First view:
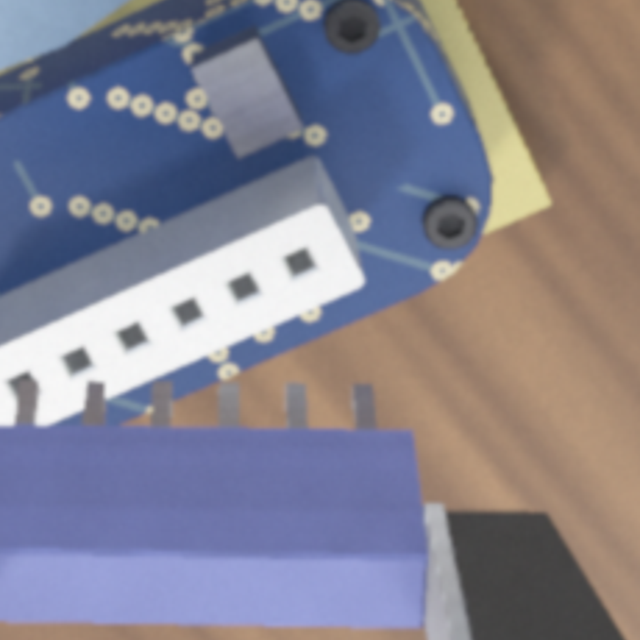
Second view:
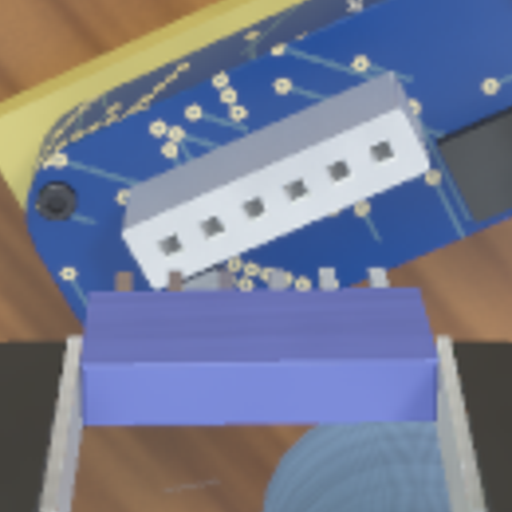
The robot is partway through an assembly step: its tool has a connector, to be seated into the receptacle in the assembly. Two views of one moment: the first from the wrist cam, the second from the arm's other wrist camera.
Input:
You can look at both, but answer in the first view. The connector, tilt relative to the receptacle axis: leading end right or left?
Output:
Right
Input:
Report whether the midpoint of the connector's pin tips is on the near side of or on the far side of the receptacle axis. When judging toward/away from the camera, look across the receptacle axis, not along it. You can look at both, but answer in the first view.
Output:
Near side
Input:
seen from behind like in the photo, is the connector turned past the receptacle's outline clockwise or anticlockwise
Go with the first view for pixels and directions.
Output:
clockwise
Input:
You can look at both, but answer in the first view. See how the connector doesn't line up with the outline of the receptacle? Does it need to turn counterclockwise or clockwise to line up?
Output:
counterclockwise
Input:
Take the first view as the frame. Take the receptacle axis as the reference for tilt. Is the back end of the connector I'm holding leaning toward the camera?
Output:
No.
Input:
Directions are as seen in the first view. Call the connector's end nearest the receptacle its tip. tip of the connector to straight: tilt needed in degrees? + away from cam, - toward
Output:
+5°
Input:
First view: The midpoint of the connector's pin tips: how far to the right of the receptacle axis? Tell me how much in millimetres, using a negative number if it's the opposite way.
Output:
2.8
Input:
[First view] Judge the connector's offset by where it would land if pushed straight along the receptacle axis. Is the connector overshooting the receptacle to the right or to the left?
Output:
right
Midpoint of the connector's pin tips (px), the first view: [195, 390]
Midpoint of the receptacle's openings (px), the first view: [160, 325]
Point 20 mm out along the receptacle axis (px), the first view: [160, 451]
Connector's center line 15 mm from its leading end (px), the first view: [193, 509]
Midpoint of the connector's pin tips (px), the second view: [250, 276]
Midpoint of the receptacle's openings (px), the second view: [275, 200]
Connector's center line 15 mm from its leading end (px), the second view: [256, 346]
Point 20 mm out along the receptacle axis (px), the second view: [279, 296]
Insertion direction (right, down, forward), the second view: [0.00, -0.34, 0.94]
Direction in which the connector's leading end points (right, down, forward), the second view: [-0.03, -0.26, 0.97]
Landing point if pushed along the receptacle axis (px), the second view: [249, 213]
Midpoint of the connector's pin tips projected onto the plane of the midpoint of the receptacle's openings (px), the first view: [193, 309]
